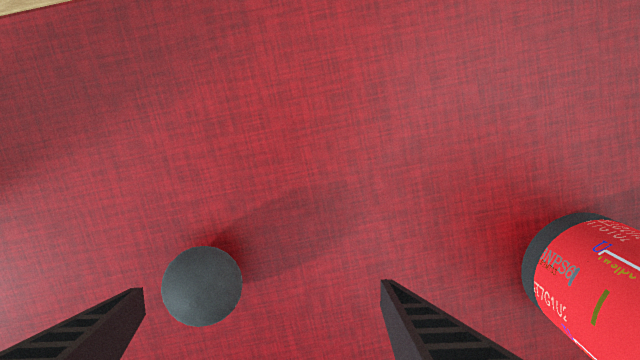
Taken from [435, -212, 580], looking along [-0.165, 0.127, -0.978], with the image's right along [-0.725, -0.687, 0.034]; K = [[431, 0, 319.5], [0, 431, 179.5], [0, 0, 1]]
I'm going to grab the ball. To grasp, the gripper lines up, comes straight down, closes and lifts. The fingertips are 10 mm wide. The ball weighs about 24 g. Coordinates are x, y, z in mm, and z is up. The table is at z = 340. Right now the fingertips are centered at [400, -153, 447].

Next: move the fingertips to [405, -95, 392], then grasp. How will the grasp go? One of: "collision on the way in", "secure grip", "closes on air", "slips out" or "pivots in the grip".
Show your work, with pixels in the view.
Open fingertips: [99, 322] and [266, 316]
Their height above the table: 52 mm
Way in: clear.
Between the pads: nothing. They close 10 mm short of it.
Answer: closes on air

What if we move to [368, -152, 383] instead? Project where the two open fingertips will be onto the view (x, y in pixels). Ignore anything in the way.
[242, 278] and [401, 273]

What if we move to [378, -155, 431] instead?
[209, 311] and [416, 303]
